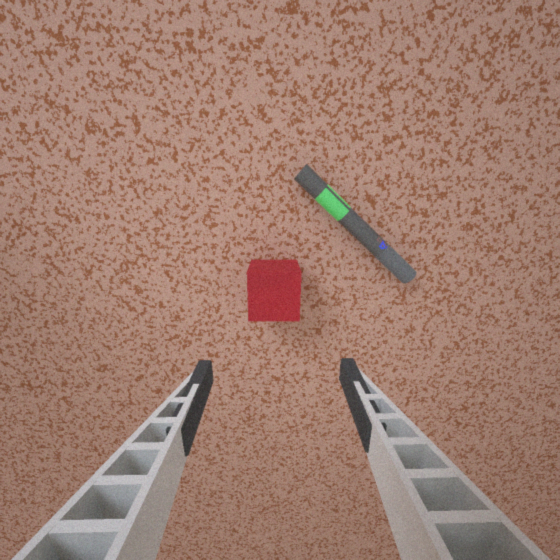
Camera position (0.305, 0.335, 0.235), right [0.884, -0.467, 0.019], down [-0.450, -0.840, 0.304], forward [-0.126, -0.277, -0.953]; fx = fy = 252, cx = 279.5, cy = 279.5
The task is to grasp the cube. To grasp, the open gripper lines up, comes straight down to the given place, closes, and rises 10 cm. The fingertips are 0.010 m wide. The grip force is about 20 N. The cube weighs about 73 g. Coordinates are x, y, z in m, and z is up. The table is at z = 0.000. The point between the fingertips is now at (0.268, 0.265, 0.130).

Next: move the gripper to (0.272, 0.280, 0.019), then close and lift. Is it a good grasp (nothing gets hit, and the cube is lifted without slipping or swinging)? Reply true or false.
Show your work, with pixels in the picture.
Open fingertips: (236, 275) and (305, 275)
Their height above the table: 0.019 m
Way in: clear.
The fingers overlap it by 0.024 m from their tips.
Width at the pads: 0.042 m
Once gripped, the pads press on it head-on.
Weight: about 73 g
Center of mass: (274, 288), 0.012 m horizontally from the middle of where it's gripped
The pads can hold that.
Answer: true

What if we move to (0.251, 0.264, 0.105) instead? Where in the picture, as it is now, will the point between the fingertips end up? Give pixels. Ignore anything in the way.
(251, 355)

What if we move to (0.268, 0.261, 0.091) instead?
(278, 334)

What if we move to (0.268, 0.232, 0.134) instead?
(306, 422)

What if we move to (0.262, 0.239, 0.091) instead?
(285, 364)

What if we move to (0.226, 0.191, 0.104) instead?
(272, 449)

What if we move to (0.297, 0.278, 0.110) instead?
(312, 306)

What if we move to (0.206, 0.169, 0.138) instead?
(260, 539)

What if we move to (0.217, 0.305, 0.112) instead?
(157, 332)
